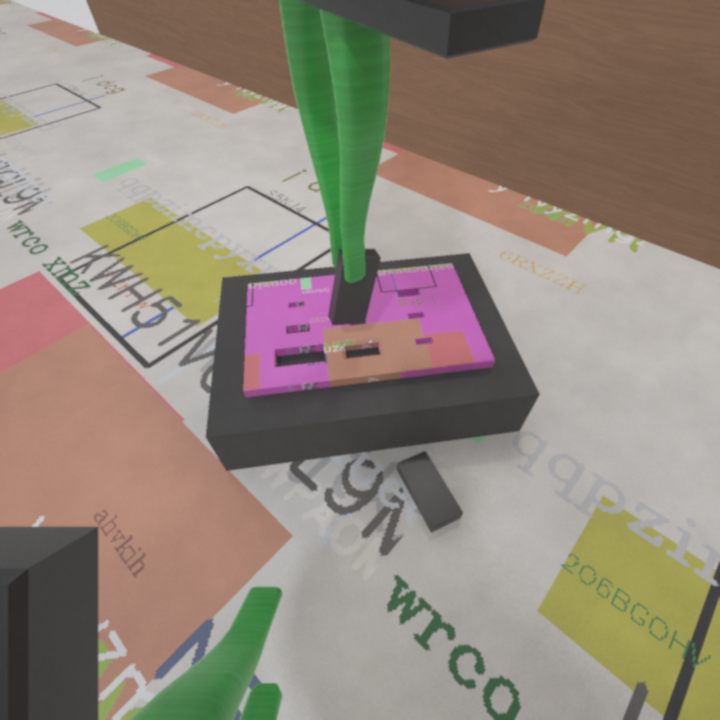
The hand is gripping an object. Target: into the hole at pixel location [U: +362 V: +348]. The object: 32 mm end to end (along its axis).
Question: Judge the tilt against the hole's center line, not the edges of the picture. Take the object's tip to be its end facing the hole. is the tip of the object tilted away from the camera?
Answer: no

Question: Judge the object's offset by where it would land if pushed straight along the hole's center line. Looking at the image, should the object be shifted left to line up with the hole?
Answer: No

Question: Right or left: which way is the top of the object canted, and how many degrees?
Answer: Right, 12 degrees

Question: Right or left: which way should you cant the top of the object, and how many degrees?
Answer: Left, 12 degrees

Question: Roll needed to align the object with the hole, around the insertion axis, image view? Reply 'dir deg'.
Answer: cw 11

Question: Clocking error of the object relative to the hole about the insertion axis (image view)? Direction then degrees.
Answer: CCW 11 deg

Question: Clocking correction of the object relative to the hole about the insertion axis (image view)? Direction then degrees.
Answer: CW 11 deg

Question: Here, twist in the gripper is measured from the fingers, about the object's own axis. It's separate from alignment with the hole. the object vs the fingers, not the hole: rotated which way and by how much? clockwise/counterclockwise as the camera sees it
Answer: clockwise, 9°

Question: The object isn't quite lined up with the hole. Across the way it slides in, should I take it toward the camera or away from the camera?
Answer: toward

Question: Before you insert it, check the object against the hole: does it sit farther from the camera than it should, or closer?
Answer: Farther

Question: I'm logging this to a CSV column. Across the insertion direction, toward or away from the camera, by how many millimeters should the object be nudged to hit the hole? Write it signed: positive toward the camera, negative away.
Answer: 2.3
